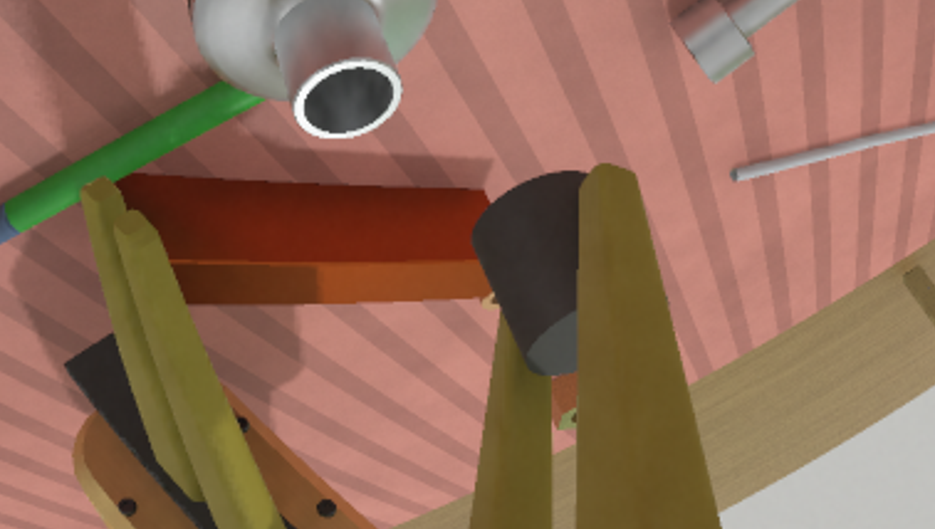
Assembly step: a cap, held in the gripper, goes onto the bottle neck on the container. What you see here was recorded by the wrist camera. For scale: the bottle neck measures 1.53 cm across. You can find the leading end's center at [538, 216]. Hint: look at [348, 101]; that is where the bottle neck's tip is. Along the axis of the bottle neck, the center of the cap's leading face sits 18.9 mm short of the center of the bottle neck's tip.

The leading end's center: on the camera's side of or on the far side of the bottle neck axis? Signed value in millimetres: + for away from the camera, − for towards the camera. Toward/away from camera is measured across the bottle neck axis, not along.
14.9
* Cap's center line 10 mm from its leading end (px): [568, 275]
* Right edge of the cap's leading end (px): [603, 187]
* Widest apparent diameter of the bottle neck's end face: 114 px
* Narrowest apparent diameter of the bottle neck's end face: 76 px
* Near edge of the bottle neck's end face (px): [330, 65]
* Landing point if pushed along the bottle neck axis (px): [488, 116]
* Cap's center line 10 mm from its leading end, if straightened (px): [568, 276]
